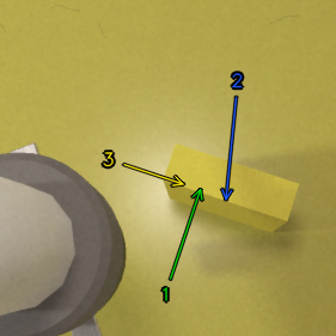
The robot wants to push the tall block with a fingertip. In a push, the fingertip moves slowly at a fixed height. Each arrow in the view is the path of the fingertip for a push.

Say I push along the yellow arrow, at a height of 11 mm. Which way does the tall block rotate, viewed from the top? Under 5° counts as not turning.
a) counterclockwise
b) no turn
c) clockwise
b
